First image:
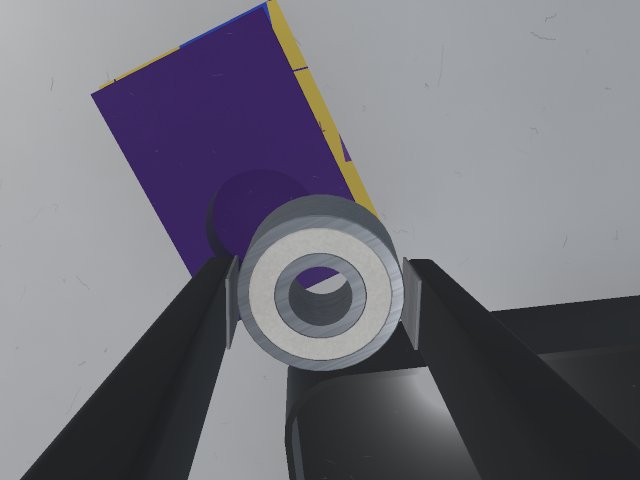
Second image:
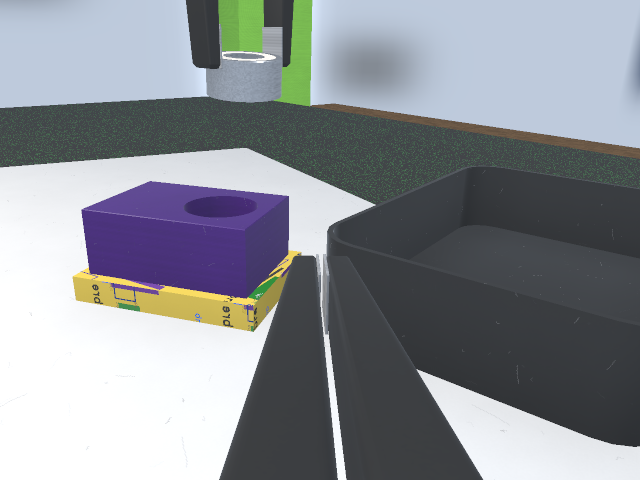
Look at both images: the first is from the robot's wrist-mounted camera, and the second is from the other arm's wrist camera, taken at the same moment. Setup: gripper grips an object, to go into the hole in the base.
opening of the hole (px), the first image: (262, 226)
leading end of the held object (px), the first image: (321, 267)
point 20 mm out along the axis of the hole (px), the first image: (258, 240)
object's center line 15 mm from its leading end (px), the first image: (320, 291)
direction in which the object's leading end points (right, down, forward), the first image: [0.02, -0.30, 0.95]
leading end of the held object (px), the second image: (244, 94)
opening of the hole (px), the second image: (221, 206)
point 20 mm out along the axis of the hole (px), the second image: (219, 165)
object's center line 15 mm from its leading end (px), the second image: (244, 61)
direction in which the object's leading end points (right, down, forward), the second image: [-0.06, 0.90, 0.44]
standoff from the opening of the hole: 0.052 m
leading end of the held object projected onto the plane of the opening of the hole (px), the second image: (246, 199)
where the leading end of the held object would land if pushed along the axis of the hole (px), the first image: (315, 223)

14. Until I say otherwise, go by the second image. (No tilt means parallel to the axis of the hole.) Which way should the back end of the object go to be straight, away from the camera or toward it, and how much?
Away from the camera, 5.6 degrees.

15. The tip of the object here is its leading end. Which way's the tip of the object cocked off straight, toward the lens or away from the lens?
Away

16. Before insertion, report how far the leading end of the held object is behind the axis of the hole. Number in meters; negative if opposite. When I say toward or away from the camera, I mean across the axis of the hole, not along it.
+0.011

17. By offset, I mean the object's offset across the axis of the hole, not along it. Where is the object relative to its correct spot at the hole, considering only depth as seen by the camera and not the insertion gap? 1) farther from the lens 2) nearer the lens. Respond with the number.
1

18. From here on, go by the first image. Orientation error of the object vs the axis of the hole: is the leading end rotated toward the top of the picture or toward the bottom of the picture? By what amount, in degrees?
up, 4.9°

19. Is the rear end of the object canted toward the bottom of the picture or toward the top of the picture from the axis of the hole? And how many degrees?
down, 4.9°
